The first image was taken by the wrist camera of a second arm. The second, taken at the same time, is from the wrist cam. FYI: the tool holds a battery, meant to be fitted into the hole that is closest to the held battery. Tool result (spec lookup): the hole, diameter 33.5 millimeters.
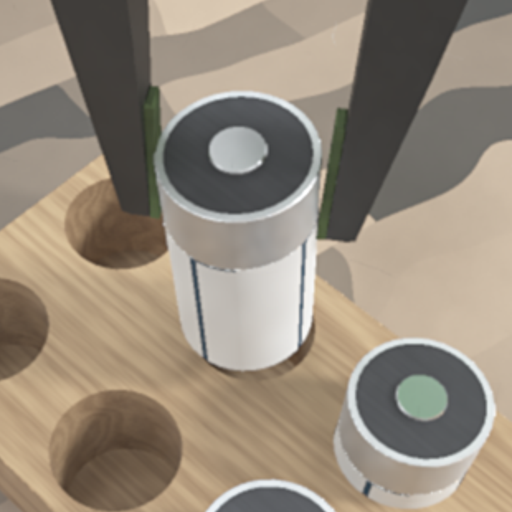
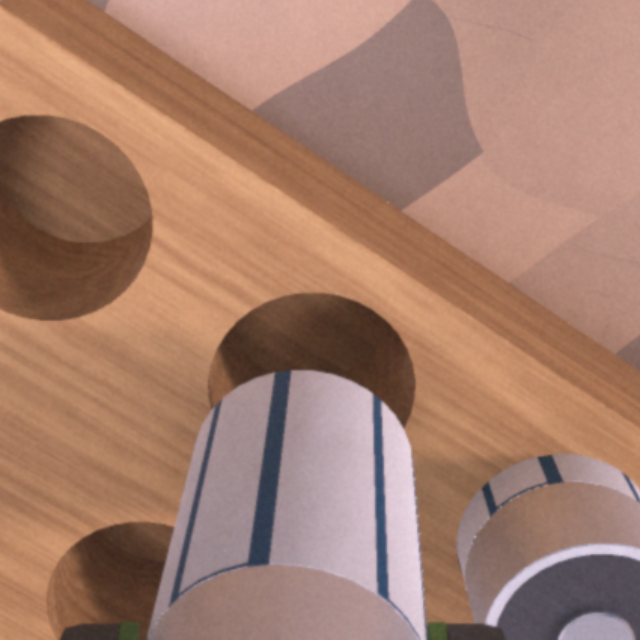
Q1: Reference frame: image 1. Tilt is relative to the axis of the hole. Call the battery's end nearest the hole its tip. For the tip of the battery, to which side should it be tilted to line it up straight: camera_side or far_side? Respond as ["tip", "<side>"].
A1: ["tip", "camera_side"]

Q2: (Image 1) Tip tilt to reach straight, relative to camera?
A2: 2° toward the camera.

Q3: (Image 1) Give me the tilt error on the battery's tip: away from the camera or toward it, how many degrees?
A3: Away from the camera, 2°

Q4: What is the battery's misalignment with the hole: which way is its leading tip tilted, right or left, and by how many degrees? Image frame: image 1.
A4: Right, 4 degrees

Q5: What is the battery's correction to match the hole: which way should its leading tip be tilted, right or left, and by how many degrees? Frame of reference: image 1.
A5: Left, 4 degrees

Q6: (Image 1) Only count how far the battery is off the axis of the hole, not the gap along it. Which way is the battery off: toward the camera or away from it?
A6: Toward the camera, 5 mm.

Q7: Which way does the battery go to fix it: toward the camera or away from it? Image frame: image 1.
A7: Away from the camera, 5 mm.

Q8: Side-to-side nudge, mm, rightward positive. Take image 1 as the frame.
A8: 2 mm

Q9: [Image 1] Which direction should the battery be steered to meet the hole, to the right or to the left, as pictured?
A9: It should be steered to the right.

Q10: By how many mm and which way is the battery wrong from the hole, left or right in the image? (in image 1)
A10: 2 mm left
